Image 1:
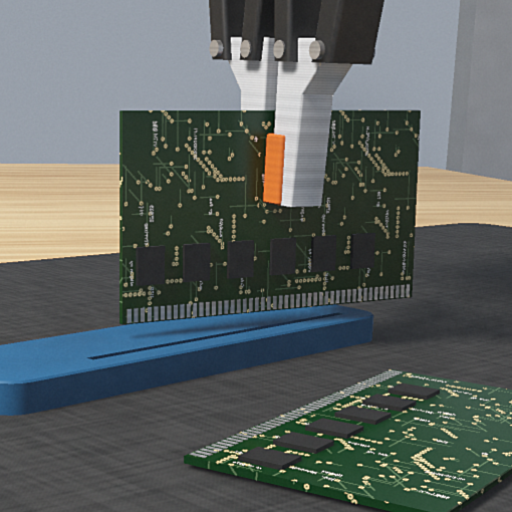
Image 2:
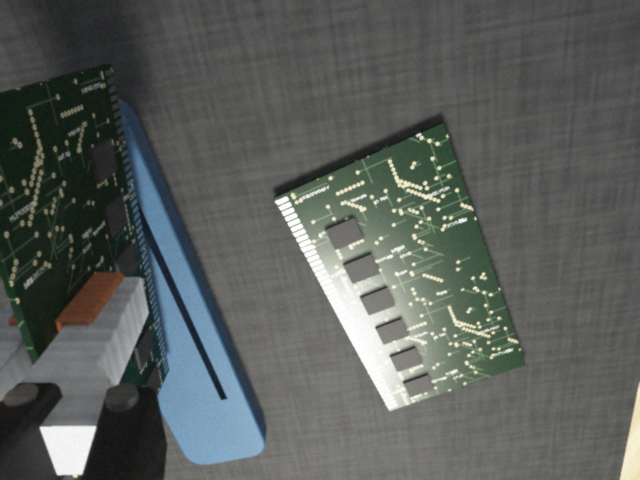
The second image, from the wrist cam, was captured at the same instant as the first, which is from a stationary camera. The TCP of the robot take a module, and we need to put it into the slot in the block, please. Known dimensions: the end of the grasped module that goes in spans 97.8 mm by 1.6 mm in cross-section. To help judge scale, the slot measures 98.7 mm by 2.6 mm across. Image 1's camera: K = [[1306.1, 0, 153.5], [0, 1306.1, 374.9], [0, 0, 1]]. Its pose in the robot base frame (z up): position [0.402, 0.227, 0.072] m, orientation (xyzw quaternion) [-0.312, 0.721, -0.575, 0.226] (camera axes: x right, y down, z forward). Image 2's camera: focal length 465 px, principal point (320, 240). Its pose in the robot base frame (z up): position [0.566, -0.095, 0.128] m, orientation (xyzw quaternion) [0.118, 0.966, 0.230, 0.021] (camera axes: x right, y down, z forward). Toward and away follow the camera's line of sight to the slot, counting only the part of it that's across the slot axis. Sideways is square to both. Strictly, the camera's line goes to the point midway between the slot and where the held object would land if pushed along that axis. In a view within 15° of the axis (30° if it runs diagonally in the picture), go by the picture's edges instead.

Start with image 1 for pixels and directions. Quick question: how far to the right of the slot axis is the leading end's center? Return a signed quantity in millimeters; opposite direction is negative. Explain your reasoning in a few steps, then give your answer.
Leading end at (275, 310), slot at (227, 333)
Gap along the axis ≈ 4.2 mm
Pushed straight in, it lands at (274, 324)
Its miss has a component of 46.1 px right
Scale that way ≈ 3.7 px/mm
Offset = 46.1 / 3.7 = 12.5 mm
=> 12.5
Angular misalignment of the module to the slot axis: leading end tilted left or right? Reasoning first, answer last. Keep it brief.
Leading end at (275, 310)
20 mm back along its center line: (277, 237)
If it were straight, that would be at (279, 237)
The difference has a component of 2.2 px left
At about 3.69 px/mm, that's 2.2 / 3.69 = 0.6 mm
Its tail end leans asin(0.6 / 20) = 2° that way, so its leading end points right
=> Right
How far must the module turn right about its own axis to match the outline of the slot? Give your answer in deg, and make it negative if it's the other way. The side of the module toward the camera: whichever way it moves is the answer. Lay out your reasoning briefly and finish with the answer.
Across its leading end, its midline runs from (129, 323) to (403, 297)
Matched to the slot, that would run from (156, 329) to (375, 293)
So it's rolled about 14° left
=> 14
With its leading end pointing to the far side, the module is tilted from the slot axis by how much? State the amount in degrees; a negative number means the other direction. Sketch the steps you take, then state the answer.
If it were straight, the module would be seen about 79° from end-on
It's seen about 81° from end-on
Its tail end leans 81 - 79 = 2° to the far side, so its leading end points to the near side
=> -2
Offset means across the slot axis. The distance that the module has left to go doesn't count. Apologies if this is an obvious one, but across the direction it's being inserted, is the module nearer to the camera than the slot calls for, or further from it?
further
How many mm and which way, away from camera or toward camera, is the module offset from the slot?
15.4 mm away from the camera.
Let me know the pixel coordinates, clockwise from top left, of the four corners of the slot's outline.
(91, 356), (334, 313), (341, 314), (98, 358)
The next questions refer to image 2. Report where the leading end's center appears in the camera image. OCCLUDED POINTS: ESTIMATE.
(142, 241)
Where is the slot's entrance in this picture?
(173, 288)
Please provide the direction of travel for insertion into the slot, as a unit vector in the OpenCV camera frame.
[-0.01, -0.45, 0.89]
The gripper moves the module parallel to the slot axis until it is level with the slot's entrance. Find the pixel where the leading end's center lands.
(147, 235)
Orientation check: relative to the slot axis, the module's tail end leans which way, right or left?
Left
